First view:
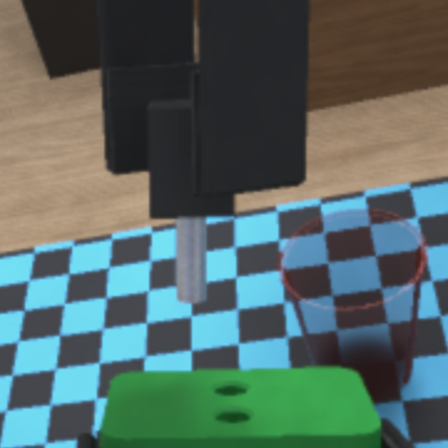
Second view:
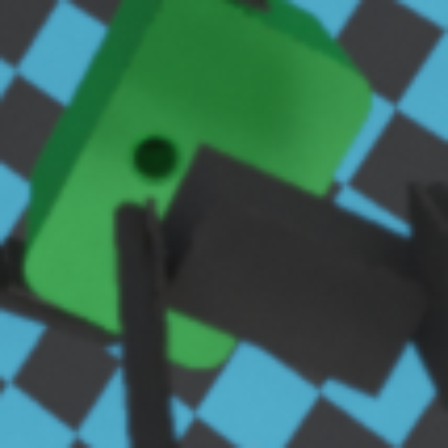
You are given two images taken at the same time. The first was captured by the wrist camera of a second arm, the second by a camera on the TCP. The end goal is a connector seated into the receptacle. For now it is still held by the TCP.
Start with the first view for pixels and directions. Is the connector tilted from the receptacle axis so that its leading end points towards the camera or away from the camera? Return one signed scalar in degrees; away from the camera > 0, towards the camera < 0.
-1.5

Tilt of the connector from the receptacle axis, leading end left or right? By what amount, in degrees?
left, 1.3°

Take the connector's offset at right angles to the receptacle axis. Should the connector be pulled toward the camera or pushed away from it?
pulled

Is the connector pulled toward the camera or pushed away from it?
pushed

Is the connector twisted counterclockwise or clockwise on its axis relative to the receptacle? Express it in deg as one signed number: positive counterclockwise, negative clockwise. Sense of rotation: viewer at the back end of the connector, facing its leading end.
2.1

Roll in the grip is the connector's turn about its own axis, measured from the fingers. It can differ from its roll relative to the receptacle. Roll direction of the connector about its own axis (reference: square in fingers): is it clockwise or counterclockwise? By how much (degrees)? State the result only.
clockwise, 28.7°
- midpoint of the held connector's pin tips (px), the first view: (190, 290)
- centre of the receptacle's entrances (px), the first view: (231, 400)
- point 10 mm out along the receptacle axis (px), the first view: (230, 346)
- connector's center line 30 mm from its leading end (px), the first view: (189, 107)
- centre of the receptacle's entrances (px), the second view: (196, 179)
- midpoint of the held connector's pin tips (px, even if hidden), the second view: (258, 192)
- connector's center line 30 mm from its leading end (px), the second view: (298, 297)
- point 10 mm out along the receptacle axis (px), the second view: (203, 204)
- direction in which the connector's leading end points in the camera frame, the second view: [-0.04, -0.32, 0.95]
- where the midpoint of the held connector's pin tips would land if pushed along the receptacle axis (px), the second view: (240, 145)
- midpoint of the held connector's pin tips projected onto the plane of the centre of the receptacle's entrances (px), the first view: (193, 395)

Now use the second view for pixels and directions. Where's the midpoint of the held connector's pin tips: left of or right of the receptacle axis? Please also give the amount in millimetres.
right, 7 mm

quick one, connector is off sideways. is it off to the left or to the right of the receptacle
to the right

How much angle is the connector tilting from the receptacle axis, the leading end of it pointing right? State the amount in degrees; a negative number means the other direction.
-0.1
